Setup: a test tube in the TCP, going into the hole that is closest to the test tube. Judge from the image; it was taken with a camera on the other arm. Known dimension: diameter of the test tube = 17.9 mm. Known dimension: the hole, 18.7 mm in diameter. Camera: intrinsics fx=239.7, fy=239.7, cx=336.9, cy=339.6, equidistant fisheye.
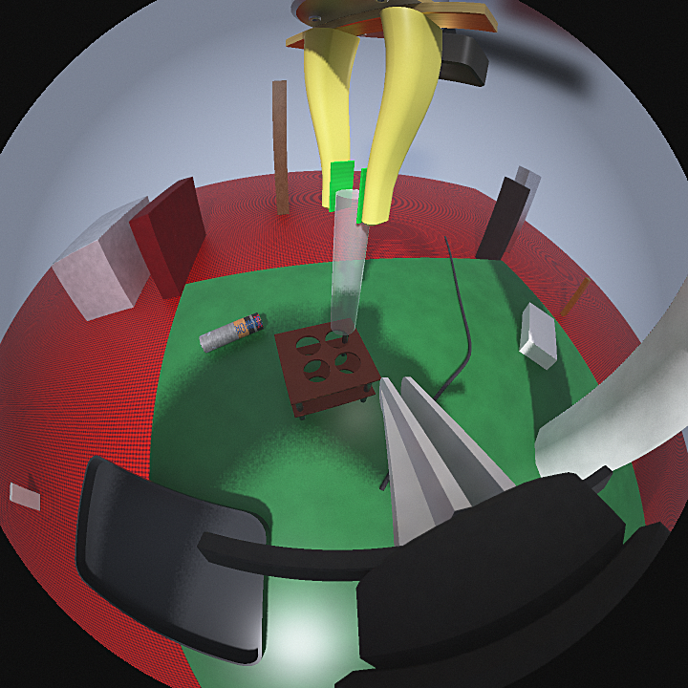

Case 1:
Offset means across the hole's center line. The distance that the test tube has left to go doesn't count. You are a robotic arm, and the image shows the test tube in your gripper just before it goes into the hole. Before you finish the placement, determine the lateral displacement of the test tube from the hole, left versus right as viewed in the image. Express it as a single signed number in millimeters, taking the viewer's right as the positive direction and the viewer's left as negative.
+3.2 mm
